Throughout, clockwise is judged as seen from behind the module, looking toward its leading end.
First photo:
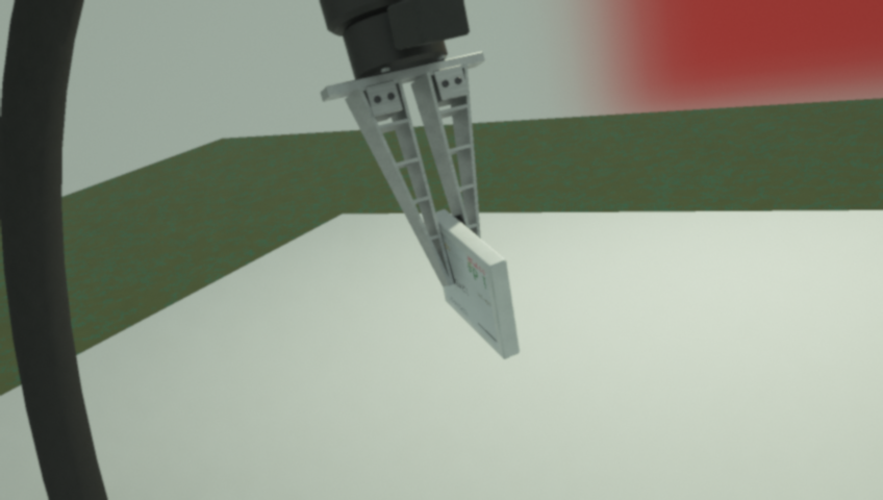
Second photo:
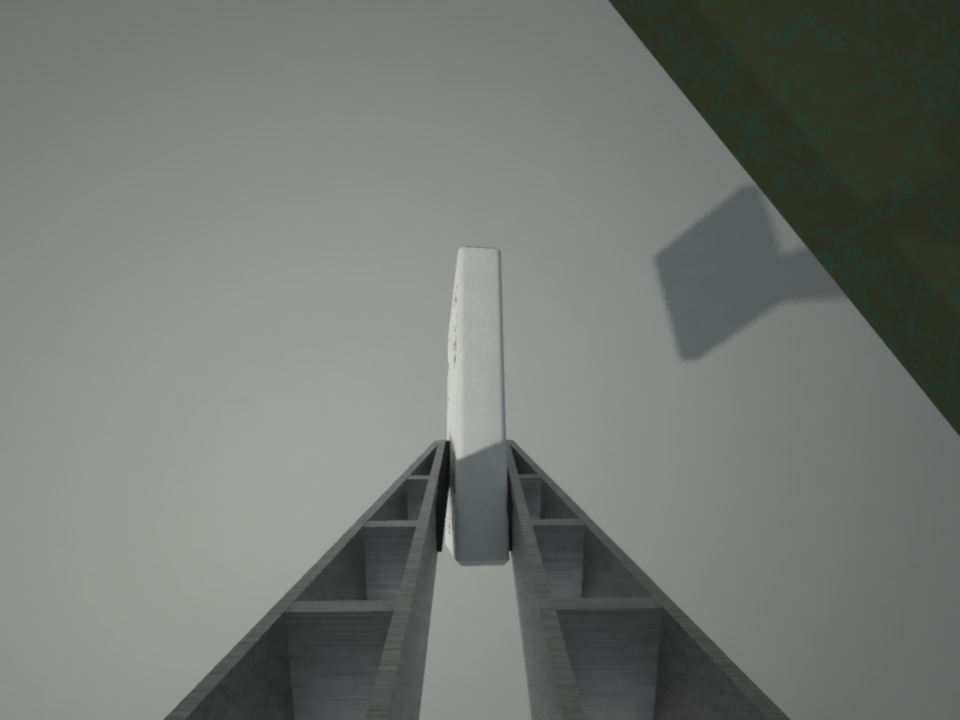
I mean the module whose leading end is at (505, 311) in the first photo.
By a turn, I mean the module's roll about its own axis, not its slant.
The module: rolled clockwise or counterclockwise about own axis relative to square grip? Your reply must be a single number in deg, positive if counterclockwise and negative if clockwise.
-6
